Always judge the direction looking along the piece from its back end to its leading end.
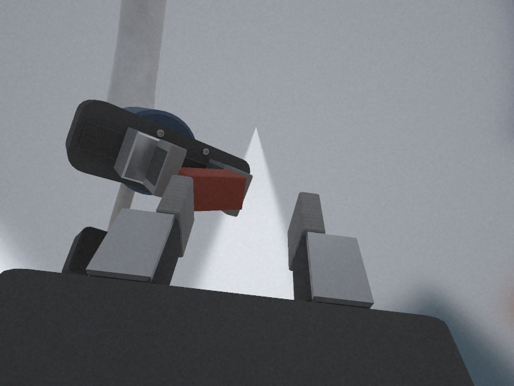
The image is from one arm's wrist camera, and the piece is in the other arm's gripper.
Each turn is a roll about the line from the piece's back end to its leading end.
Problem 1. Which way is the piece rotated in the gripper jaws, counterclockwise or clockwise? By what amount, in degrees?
Clockwise, 15 deg

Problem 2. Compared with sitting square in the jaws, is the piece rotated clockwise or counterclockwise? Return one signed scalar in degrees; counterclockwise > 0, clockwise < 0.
-15
